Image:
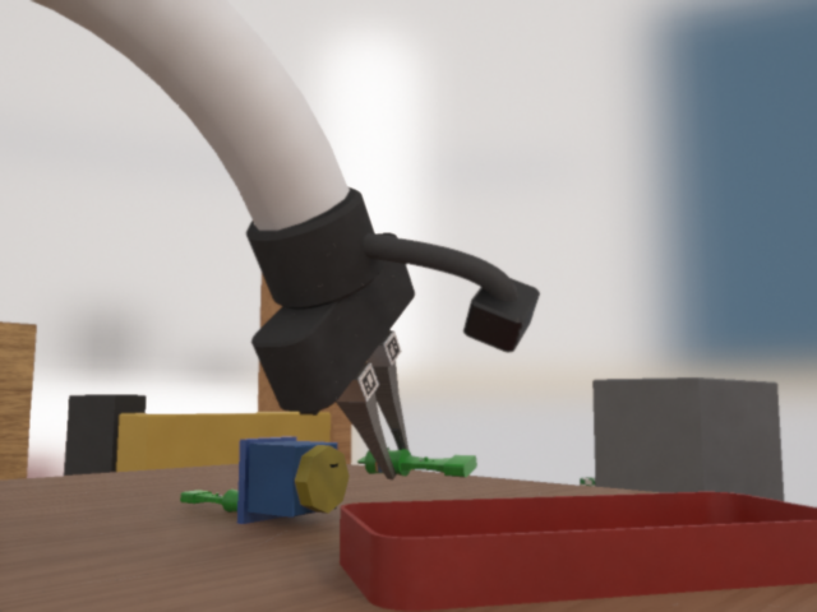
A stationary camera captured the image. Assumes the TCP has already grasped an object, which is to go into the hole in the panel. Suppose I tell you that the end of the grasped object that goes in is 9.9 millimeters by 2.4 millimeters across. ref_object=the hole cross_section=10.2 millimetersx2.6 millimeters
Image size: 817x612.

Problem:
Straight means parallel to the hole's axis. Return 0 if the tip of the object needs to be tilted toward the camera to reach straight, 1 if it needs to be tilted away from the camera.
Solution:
1
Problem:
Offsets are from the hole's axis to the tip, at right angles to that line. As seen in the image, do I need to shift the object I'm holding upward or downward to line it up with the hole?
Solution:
downward
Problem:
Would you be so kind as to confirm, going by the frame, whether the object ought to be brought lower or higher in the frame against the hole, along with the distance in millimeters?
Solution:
Lower, 4.8 mm
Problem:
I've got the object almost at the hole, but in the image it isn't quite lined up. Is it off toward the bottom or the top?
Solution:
top
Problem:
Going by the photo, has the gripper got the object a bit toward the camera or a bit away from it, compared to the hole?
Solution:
A bit toward the camera, 6.2 mm.
